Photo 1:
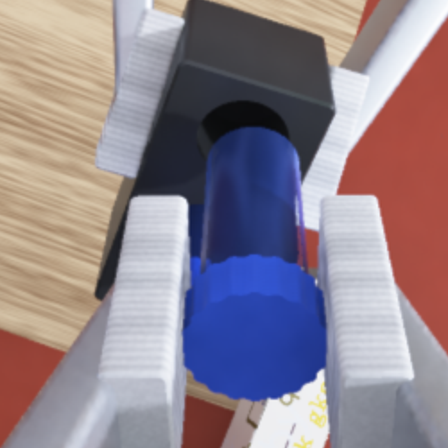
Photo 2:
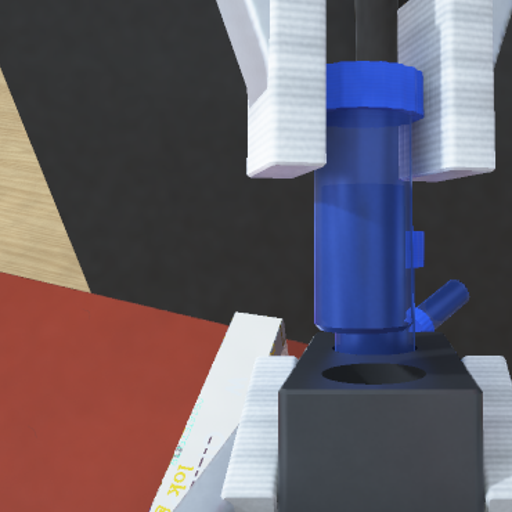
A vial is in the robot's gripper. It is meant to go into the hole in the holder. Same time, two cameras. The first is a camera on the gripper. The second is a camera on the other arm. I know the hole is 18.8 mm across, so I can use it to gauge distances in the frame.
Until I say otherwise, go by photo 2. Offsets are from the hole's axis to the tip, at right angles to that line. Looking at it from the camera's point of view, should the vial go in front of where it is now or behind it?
behind

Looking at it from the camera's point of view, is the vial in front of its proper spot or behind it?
front

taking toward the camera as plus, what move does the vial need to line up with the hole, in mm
-1.0 mm

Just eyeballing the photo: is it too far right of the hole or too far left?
It's too far left.

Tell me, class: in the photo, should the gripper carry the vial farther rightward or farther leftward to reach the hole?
It should carry it farther rightward.

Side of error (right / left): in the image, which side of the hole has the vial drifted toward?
Left
